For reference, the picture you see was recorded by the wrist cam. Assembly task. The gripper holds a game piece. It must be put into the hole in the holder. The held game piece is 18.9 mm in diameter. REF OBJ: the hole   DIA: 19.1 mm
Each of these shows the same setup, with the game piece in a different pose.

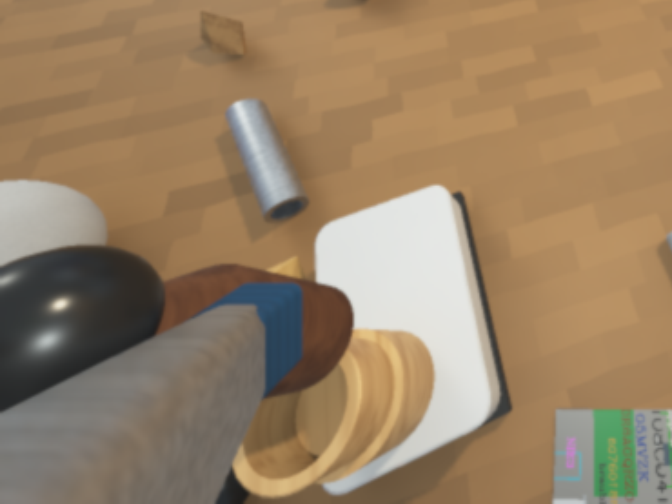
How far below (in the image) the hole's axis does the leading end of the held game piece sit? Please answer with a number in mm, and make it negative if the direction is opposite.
-12.5

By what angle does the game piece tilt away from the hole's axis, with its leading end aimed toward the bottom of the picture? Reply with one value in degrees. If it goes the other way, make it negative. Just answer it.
0.0
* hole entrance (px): (296,411)
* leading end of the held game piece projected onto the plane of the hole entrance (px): (312,335)

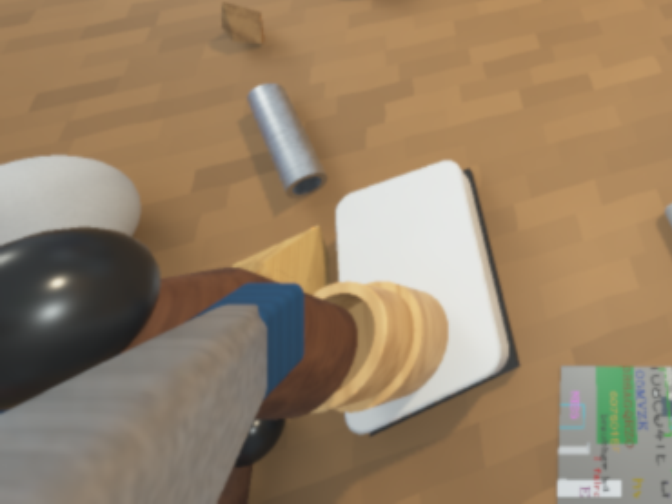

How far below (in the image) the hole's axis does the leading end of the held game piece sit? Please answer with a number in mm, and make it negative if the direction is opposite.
2.5

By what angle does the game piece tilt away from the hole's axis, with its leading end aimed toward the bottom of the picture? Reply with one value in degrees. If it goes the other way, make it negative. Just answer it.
6.6
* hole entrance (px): (330,342)
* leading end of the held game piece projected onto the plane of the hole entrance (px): (327,356)

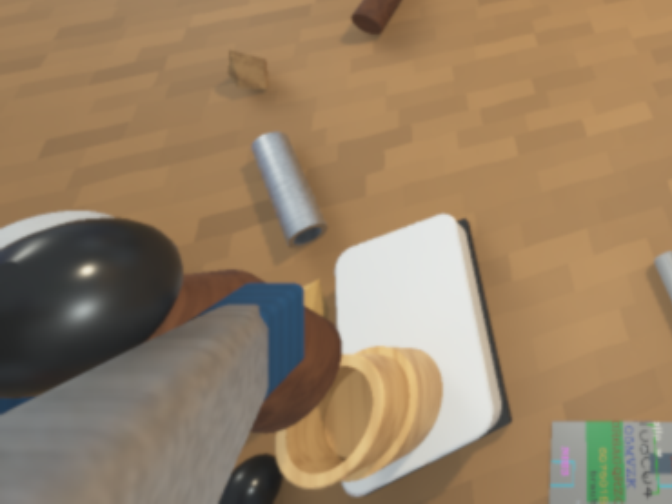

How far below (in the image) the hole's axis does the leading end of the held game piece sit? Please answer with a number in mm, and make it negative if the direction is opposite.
-9.0

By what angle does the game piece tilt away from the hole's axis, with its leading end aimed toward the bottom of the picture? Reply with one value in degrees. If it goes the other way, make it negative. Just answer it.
7.8
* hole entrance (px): (330,416)
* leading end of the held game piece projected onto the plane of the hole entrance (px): (345,367)
